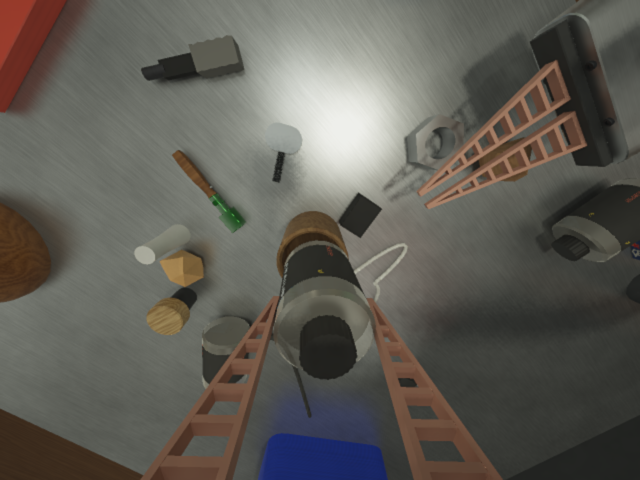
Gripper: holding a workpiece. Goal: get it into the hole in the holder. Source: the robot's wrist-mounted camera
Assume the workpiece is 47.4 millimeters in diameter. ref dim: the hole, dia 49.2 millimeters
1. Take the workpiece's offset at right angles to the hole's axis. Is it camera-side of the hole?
Yes.

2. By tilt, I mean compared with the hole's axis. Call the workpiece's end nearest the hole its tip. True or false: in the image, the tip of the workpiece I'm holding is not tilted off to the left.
False

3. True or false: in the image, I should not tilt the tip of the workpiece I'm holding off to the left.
True

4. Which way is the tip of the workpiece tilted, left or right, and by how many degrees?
Left, 2 degrees

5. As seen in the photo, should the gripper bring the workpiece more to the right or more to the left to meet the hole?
It should bring it more to the left.

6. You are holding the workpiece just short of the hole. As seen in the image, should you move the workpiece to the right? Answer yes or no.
No
